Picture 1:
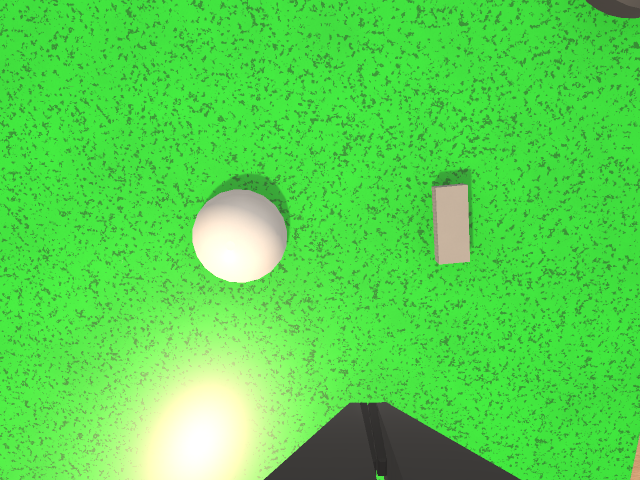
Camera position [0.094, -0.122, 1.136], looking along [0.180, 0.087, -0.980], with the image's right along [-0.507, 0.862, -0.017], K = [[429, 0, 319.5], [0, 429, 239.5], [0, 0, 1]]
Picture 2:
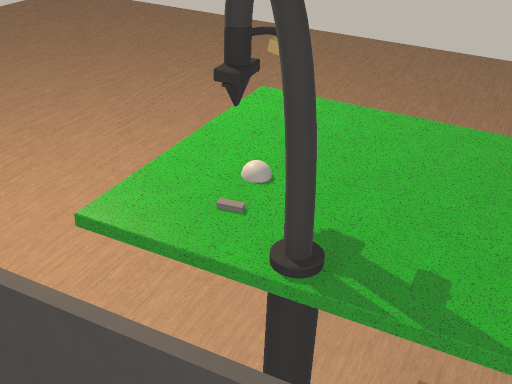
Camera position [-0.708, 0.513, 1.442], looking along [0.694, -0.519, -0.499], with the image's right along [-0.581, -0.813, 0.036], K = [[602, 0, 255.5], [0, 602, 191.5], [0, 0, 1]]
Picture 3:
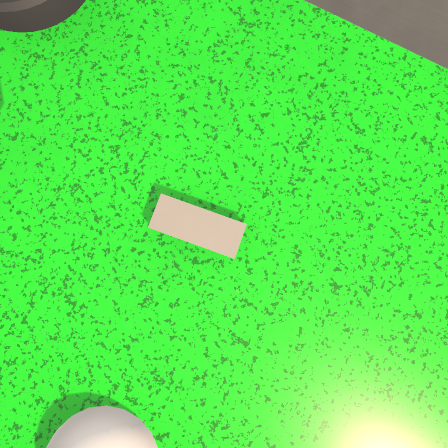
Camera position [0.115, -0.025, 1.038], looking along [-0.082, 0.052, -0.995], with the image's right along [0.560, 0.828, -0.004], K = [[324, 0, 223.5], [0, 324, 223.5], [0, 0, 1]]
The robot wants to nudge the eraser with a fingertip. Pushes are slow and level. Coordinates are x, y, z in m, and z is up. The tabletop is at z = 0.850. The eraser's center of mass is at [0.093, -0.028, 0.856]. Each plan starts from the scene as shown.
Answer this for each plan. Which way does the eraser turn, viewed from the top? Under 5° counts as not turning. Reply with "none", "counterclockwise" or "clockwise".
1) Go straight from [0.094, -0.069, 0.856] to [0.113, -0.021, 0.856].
counterclockwise
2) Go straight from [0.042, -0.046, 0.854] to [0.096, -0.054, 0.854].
counterclockwise
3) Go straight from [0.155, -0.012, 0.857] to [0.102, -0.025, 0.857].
none
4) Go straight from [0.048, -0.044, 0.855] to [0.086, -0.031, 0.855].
none
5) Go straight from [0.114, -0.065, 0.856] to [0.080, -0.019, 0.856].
clockwise
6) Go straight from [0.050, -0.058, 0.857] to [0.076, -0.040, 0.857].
none
